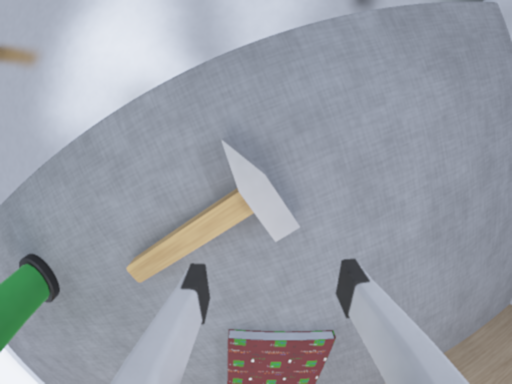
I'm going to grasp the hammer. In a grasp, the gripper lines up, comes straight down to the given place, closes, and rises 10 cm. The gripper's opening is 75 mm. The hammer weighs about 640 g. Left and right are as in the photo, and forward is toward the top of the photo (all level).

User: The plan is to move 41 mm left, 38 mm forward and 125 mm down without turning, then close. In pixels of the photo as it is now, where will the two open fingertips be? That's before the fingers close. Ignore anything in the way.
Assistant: (186, 172) and (261, 171)

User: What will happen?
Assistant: A finger hits the hammer on the way in.
